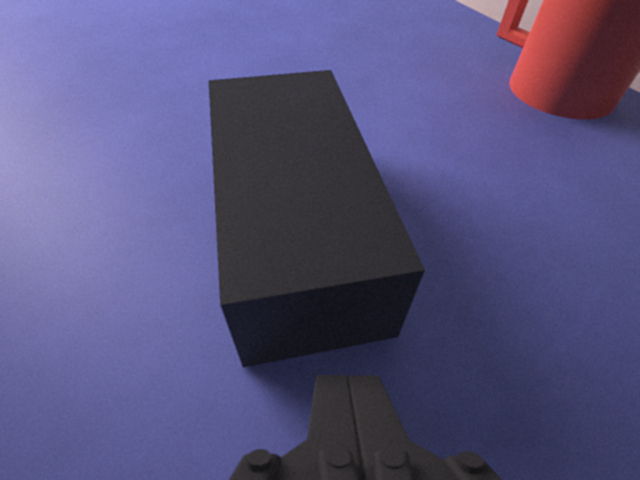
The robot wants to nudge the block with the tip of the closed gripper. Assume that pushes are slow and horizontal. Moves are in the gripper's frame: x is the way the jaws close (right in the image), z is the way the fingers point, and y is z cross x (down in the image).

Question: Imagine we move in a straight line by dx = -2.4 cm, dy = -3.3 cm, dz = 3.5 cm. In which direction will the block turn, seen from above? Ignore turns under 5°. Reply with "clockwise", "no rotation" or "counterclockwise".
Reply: clockwise

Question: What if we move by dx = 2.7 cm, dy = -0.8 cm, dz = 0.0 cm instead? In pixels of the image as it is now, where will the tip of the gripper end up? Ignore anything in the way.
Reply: [438, 376]

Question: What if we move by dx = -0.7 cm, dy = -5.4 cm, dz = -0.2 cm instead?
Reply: [327, 219]

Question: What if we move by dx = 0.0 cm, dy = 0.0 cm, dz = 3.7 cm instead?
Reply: [339, 350]

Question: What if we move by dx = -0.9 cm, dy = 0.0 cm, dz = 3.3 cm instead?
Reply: [317, 354]

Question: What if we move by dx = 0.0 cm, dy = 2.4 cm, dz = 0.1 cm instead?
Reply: [345, 474]

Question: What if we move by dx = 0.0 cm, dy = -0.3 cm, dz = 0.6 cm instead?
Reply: [345, 382]
